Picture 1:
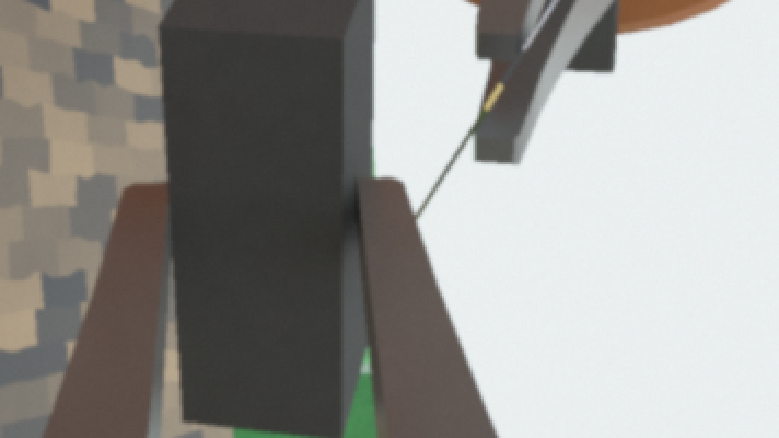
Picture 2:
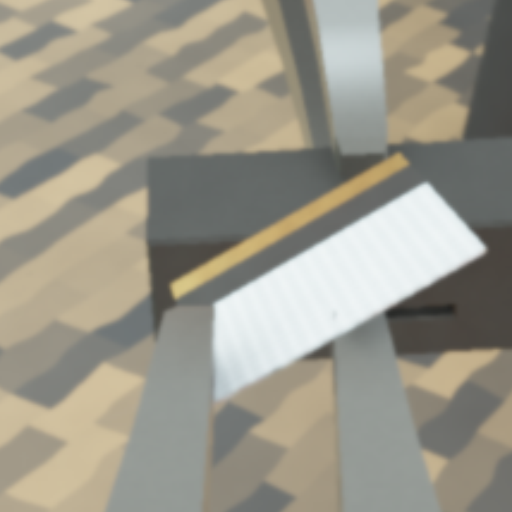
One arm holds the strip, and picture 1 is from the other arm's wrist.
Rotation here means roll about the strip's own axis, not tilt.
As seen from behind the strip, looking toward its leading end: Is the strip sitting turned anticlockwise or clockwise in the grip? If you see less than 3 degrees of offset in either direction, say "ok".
Anticlockwise
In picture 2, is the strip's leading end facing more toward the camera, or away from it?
Away
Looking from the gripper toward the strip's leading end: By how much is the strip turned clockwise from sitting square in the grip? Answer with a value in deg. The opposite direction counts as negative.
-29
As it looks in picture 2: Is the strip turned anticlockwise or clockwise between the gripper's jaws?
Anticlockwise
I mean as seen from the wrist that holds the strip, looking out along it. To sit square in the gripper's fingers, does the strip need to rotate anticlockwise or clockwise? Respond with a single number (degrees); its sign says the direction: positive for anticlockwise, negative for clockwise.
-29
